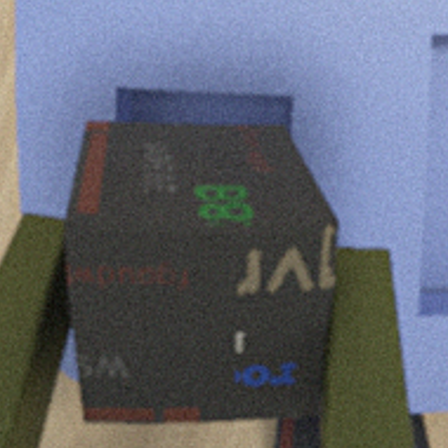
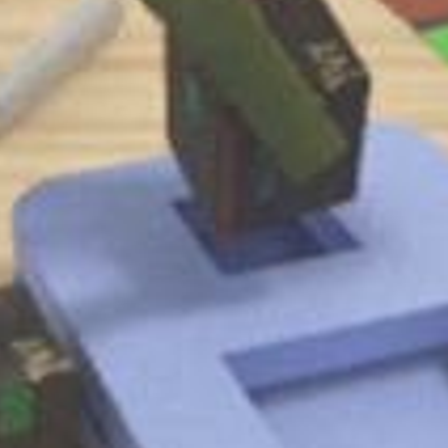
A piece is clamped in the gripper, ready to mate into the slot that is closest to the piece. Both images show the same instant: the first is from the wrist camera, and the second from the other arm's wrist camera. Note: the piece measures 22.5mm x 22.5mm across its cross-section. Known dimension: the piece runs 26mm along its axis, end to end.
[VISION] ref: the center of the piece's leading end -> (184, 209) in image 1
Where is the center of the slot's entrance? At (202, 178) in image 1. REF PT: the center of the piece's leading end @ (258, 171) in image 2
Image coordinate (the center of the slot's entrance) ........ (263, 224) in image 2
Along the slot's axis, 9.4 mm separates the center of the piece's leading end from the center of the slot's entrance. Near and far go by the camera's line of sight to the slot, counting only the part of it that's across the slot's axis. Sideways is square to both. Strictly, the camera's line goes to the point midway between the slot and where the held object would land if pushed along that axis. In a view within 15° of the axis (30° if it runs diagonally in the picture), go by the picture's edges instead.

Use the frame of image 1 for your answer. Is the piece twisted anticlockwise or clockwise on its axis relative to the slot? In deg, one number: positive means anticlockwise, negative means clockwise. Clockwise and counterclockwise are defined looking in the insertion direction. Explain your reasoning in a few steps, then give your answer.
Across its leading end, its midline runs from (93, 207) to (274, 208)
Matched to the slot, that would run from (93, 210) to (274, 206)
So it's rolled about 2° clockwise
Answer: -2
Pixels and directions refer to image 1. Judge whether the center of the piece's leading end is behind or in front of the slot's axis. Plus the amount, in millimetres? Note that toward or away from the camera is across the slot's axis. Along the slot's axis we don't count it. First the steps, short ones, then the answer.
Image 1: leading end at (184, 209), slot at (202, 178)
Image 2: leading end at (258, 171), slot at (263, 224)
Let g be the gap along the axis, d the offset away from image 1's camera, and s the offset to the right in image 1
s ≈ 0.2 mm
In image 1 it looks 4.4 mm out along the axis: 0.33 g + 0.94 d = 4.4
In image 2 it looks 7.9 mm out along the axis: 0.85 g + 0.03 d - 0.53 s = 7.9
Solving: g = 9.4 mm, d = 1.4 mm
Answer: 1.4 mm behind
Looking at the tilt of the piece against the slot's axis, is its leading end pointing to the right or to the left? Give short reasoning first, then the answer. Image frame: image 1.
Leading end at (184, 209)
20 mm back along its center line: (198, 303)
If it were straight, that would be at (143, 276)
The difference has a component of 61.3 px to the right
At about 10.91 px/mm, that's 61.3 / 10.91 = 5.6 mm
Its back end leans asin(5.6 / 20) = 16° that way, so its leading end points to the left
Answer: Left
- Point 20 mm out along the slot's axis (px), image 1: (169, 230)
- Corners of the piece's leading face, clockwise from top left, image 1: (91, 123), (278, 127), (270, 281), (97, 282)
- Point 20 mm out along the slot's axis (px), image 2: (272, 108)
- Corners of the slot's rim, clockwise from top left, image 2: (167, 201), (299, 174), (364, 248), (223, 278)
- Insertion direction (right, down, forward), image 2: [0.03, 0.75, 0.66]
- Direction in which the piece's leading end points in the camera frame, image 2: [0.09, 0.53, 0.84]
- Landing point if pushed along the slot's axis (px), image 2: (254, 224)
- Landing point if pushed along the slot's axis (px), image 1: (198, 186)
